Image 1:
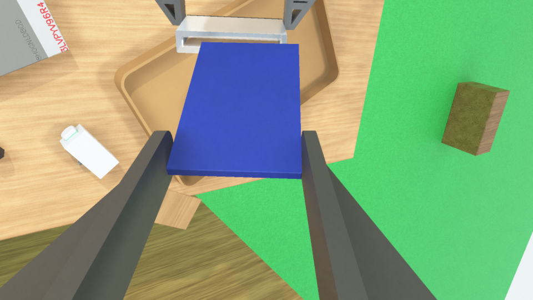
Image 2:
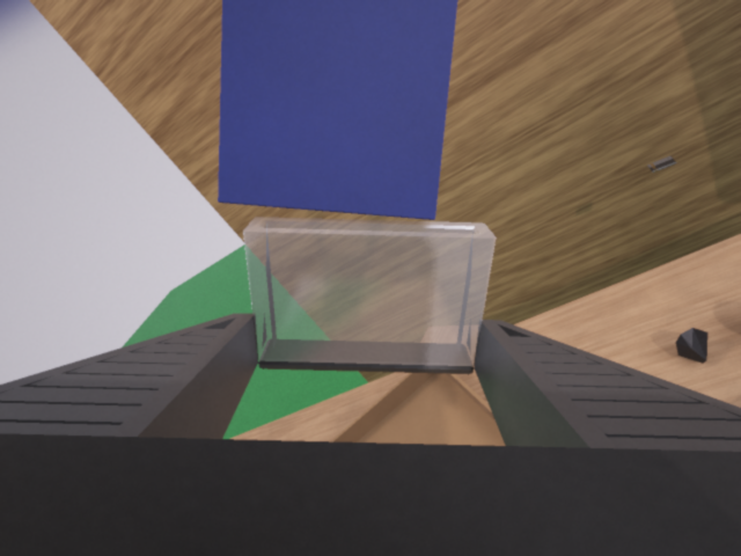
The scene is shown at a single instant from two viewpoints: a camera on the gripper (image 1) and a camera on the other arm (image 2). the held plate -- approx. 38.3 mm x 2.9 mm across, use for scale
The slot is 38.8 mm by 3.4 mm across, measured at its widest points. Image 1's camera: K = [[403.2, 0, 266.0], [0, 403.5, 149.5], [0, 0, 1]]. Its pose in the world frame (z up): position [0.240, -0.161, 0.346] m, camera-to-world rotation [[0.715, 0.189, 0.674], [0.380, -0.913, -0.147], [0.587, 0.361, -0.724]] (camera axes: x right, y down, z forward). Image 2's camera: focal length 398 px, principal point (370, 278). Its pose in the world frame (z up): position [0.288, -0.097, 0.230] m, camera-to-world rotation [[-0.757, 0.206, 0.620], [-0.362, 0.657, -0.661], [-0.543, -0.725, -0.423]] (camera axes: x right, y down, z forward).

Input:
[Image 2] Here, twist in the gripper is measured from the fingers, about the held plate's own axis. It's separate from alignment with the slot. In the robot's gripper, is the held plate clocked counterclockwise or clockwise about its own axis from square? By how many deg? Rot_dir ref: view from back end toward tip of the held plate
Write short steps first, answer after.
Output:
Across its tip, its midline runs from (220, 202) to (433, 220)
Square in the fingers, that would run from (220, 202) to (433, 220)
So it's rolled about 0°
Answer: 0°
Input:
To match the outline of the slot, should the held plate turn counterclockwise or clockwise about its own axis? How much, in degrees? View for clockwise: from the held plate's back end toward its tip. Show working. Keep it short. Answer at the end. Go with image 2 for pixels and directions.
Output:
Across its tip, its midline runs from (220, 202) to (433, 220)
Matched to the slot, that would run from (222, 202) to (434, 220)
So it's rolled about 3° counterclockwise
Answer: Clockwise, 3°
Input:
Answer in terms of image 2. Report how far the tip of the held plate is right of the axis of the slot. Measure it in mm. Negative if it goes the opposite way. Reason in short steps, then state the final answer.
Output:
Tip at (328, 211), slot at (369, 227)
Gap along the axis ≈ 2.8 mm
Pushed straight in, it lands at (329, 226)
Its miss has a component of 40.8 px left
Scale that way ≈ 5.46 px/mm
Offset = 40.8 / 5.46 = 7.5 mm
Answer: -7.5
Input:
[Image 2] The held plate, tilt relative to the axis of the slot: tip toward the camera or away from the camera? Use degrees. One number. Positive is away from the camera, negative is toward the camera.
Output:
-17
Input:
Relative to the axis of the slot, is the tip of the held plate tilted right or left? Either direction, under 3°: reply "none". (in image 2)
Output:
Left
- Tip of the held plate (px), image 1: (250, 45)
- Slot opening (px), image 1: (231, 43)
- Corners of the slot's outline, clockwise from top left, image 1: (182, 37), (280, 41), (279, 49), (183, 46)
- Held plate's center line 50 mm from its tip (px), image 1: (239, 134)
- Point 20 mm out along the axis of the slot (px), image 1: (228, 59)
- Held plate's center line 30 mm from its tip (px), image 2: (340, 32)
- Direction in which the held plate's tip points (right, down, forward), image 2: [-0.08, 0.99, 0.15]
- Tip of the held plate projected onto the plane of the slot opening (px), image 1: (250, 43)
